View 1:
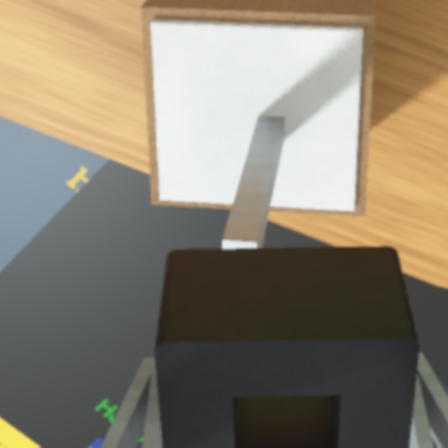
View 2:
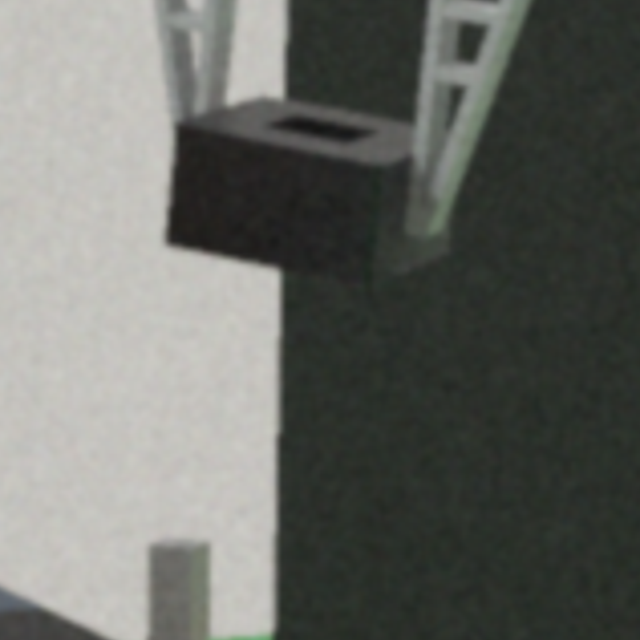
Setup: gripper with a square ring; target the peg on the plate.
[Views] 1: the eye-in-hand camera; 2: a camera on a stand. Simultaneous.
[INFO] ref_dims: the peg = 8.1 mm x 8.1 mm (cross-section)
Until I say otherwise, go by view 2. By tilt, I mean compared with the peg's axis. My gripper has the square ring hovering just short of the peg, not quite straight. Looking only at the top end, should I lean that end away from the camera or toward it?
Away from the camera.

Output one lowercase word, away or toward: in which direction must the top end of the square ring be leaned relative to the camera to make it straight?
away

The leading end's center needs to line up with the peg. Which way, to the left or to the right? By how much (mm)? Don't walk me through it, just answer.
Left, 21.1 mm

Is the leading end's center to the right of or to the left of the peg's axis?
Right

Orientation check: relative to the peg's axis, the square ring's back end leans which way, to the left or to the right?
Right

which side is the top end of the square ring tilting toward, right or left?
right

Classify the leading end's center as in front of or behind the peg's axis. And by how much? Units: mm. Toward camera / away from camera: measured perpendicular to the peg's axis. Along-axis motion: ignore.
Behind, 11.1 mm

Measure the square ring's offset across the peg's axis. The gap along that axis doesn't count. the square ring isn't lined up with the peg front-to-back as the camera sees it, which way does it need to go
forward, toward the camera

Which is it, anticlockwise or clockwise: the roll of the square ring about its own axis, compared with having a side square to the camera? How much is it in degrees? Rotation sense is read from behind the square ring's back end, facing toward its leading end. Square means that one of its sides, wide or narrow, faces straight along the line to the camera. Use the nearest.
Clockwise, 22 degrees

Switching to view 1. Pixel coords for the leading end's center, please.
(282, 334)

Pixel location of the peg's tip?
(239, 256)

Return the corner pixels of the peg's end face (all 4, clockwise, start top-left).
(222, 240), (256, 242), (256, 271), (222, 269)

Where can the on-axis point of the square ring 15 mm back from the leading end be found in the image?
(285, 400)

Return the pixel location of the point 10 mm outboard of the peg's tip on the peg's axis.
(233, 280)

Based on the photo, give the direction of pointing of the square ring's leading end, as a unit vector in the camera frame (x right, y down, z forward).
[-0.02, -0.48, 0.88]

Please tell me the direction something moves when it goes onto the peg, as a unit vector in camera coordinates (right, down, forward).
[0.10, -0.39, 0.91]

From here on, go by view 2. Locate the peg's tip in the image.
(179, 542)

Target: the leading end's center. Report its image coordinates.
(307, 249)

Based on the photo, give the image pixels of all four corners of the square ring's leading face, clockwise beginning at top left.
(159, 245), (251, 211), (449, 252), (368, 289)

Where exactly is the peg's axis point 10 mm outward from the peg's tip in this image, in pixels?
(180, 486)

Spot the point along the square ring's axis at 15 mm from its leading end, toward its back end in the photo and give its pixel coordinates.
(317, 166)

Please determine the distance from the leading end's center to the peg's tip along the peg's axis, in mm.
50.9 mm

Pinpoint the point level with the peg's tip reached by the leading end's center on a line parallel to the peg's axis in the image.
(301, 534)

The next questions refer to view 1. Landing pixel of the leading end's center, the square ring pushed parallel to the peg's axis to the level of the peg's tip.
(303, 190)
